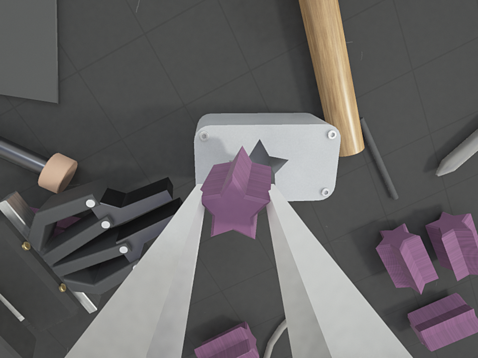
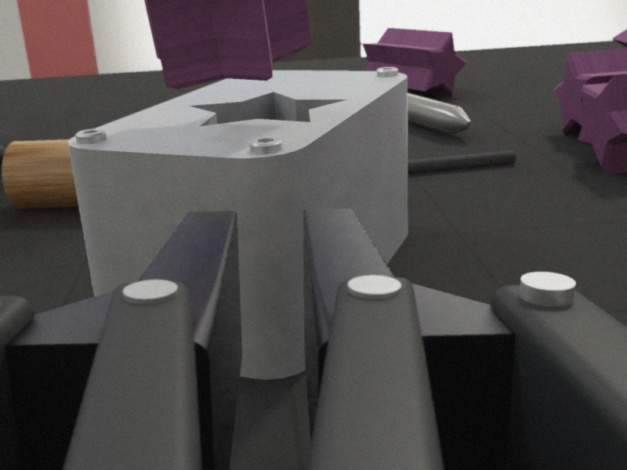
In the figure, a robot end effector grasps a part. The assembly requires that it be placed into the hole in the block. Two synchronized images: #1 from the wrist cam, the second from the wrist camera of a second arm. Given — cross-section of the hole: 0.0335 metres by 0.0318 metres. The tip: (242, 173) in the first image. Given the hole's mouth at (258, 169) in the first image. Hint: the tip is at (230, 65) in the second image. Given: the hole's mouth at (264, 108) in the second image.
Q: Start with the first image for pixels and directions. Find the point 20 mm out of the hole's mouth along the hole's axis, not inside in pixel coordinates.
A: (264, 182)
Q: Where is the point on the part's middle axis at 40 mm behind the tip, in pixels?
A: (233, 206)
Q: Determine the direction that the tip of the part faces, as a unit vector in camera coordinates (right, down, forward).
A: [0.11, -0.35, 0.93]
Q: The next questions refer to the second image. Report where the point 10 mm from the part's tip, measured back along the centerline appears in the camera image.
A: (221, 10)
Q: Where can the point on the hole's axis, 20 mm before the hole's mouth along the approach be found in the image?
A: (256, 4)
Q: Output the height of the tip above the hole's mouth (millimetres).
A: 10.2 mm
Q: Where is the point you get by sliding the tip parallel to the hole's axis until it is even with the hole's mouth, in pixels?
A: (235, 119)
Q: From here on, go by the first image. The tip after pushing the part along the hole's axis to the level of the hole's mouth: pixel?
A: (240, 167)
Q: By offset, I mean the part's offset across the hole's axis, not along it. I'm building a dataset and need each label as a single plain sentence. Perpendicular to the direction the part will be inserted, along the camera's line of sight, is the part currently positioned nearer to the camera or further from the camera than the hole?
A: It is positioned nearer to the camera.
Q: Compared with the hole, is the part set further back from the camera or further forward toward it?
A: Further forward
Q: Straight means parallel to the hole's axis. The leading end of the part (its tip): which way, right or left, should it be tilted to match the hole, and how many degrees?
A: Left, 10°
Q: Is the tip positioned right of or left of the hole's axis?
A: left
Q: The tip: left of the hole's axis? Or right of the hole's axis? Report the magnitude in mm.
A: left, 9.1 mm
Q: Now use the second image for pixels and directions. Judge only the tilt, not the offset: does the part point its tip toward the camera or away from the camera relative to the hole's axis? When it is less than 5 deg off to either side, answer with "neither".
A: away
